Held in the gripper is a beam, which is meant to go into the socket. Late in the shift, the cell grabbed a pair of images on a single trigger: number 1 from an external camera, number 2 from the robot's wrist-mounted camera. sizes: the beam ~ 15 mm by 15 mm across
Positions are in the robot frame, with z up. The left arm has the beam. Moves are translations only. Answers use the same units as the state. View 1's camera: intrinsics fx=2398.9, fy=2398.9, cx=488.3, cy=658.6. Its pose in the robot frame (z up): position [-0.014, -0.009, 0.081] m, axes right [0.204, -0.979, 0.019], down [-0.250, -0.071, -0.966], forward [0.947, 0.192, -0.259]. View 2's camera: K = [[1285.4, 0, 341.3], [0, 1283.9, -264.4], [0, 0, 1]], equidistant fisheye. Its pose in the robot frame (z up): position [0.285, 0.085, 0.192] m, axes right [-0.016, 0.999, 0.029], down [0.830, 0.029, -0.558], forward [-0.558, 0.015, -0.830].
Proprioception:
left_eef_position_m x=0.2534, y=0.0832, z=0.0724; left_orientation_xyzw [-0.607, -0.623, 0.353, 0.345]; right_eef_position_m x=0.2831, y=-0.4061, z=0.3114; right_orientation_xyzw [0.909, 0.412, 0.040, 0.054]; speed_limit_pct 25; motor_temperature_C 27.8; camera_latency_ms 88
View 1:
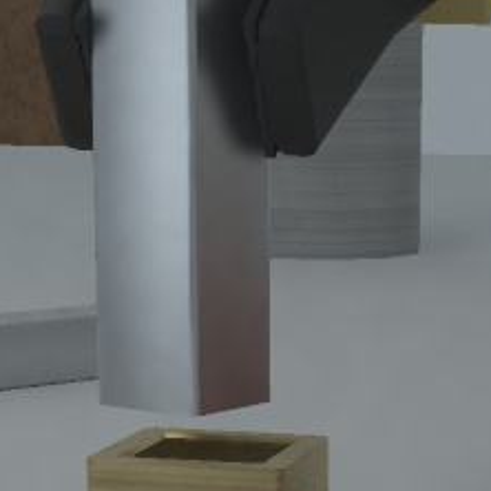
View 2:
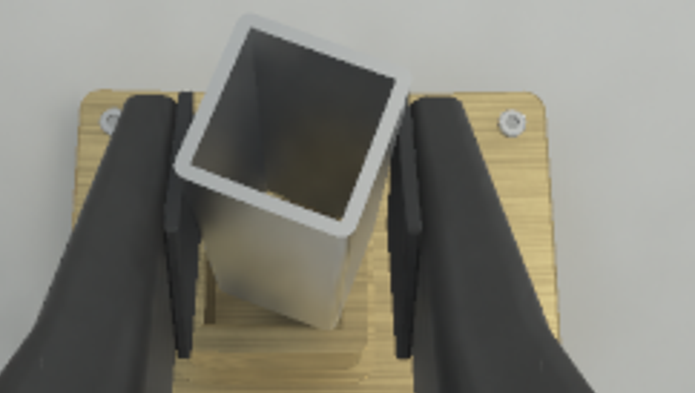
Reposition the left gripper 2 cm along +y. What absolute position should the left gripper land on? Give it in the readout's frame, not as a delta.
x=0.2534, y=0.1032, z=0.0724

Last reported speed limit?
25%
